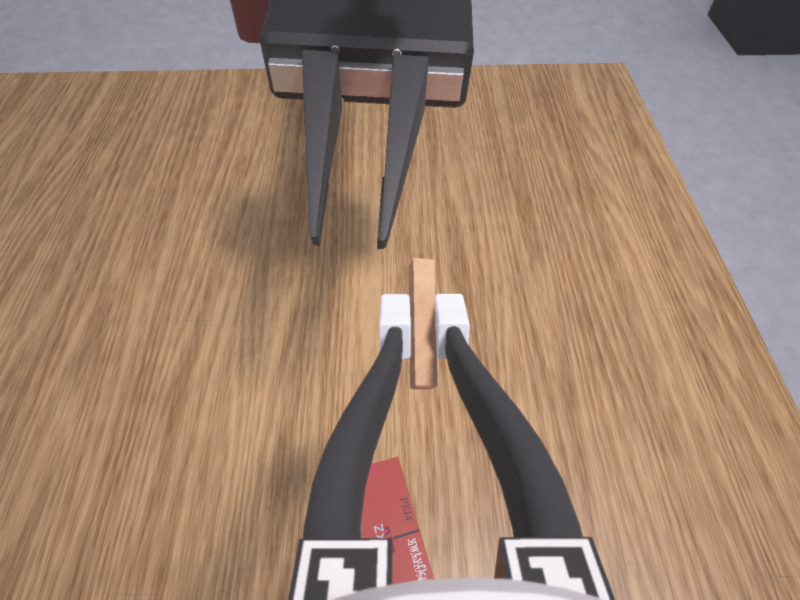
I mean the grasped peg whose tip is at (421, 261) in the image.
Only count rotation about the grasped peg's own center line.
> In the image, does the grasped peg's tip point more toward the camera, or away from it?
away

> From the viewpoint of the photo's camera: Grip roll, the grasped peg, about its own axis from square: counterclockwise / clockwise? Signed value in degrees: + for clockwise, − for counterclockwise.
13

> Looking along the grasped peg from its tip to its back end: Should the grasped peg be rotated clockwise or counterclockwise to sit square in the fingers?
clockwise
